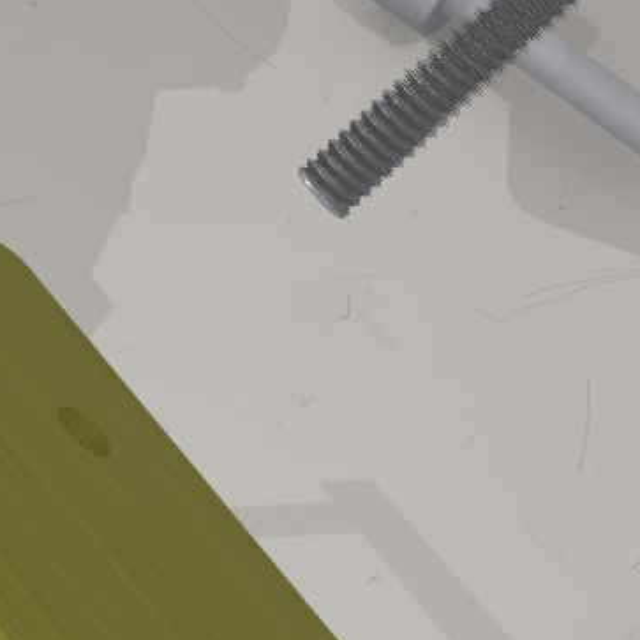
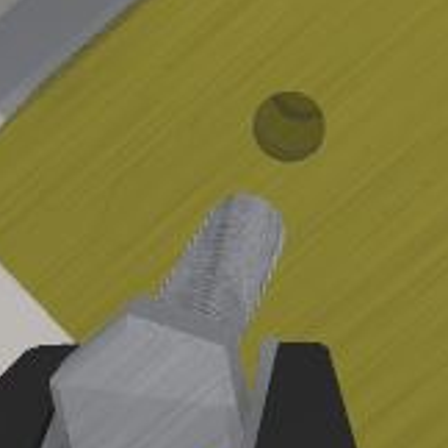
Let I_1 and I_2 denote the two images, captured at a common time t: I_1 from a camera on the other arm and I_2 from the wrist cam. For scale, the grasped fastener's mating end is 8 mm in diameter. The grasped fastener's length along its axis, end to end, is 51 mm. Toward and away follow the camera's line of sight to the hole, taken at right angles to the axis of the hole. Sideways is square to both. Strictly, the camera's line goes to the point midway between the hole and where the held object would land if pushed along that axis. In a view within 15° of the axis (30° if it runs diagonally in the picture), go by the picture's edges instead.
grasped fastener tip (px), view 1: (319, 195)
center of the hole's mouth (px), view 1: (84, 431)
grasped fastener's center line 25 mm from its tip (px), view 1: (506, 26)
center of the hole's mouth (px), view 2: (289, 126)
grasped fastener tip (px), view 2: (245, 232)
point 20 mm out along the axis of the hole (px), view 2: (269, 179)
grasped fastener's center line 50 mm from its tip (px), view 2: (147, 414)
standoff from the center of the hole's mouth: 39.5 mm
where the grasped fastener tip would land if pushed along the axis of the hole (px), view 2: (288, 119)
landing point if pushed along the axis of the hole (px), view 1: (89, 434)
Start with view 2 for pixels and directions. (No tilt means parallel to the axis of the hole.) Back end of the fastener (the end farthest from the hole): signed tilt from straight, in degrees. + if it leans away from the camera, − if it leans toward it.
-5°
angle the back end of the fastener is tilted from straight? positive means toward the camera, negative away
+5°
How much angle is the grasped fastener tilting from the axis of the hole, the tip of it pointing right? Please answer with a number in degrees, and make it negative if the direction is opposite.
2
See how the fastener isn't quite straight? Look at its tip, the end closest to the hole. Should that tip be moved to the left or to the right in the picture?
Left
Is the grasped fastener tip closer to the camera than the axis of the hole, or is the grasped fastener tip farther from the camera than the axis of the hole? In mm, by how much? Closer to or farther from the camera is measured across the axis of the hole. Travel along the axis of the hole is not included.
closer, 0.8 mm
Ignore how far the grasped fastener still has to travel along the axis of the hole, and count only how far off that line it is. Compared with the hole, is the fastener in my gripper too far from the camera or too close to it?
It's too close to the camera.
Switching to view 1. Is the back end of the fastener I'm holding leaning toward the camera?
No.
